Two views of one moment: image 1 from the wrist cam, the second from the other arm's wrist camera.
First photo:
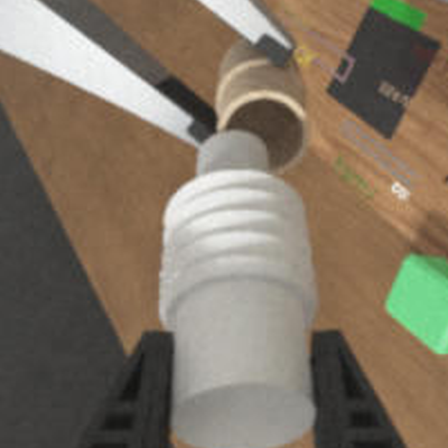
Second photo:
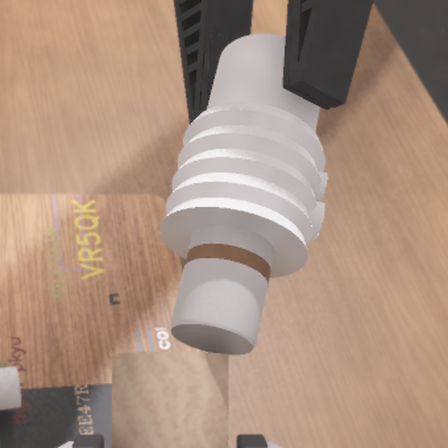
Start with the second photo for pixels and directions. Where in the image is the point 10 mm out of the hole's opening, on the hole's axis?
(170, 311)
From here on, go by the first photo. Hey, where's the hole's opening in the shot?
(263, 135)
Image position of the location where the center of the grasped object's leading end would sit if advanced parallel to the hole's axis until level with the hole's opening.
(233, 151)
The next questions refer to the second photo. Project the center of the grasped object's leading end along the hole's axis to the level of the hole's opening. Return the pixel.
(211, 354)
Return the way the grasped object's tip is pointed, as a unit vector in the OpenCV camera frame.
[-0.22, 0.92, -0.33]
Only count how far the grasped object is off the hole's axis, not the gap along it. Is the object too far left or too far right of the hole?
right
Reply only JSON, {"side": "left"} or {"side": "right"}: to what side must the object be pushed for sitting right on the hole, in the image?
{"side": "left"}
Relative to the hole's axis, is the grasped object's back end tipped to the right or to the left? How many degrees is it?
12° right
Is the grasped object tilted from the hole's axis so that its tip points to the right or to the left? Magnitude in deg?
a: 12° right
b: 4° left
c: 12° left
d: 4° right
c
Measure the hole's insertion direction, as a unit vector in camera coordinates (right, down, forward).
[0.00, 0.99, -0.11]
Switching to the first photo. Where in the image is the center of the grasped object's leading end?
(233, 155)
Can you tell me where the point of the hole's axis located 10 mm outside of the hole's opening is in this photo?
(264, 149)
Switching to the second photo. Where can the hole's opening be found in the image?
(170, 355)
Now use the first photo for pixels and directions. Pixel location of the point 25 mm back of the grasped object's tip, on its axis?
(235, 224)
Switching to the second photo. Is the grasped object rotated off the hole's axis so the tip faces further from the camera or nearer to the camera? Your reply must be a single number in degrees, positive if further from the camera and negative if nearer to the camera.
-14
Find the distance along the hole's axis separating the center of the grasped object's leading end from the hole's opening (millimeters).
3.1
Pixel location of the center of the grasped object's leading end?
(211, 340)
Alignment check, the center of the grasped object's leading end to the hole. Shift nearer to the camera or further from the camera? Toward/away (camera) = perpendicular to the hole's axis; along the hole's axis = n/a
further
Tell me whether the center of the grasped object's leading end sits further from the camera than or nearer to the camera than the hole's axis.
nearer
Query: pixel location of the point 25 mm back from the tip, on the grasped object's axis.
(233, 241)
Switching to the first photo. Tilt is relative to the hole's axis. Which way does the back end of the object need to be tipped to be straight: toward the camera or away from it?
The back end needs to be tipped toward the camera.
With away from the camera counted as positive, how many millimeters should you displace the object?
-4.8 mm
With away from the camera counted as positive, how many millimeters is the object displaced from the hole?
4.8 mm
